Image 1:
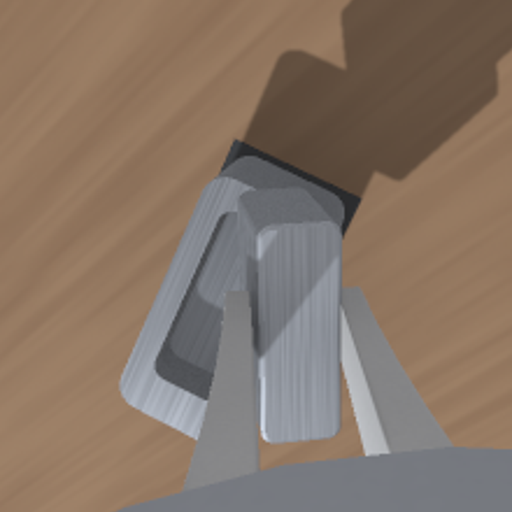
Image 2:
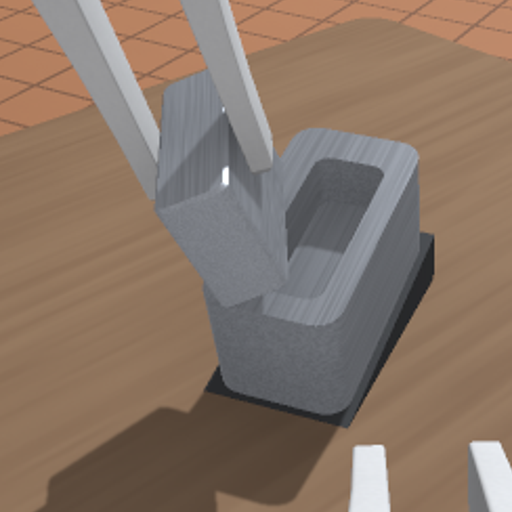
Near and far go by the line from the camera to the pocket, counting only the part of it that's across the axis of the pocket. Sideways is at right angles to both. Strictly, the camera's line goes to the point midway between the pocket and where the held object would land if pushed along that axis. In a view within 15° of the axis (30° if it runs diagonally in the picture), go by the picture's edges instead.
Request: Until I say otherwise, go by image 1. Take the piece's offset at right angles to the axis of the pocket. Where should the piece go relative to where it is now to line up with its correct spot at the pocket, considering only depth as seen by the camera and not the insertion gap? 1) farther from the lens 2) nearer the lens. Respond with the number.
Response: 1

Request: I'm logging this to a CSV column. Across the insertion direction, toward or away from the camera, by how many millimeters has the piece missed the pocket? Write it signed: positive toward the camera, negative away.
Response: 12.6

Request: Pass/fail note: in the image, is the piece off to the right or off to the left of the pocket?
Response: Off to the right

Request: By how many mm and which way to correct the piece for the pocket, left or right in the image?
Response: 6.9 mm left

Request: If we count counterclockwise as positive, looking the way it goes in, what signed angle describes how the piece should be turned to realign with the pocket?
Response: -25°

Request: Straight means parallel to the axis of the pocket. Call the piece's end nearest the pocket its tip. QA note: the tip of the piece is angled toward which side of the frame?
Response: Left
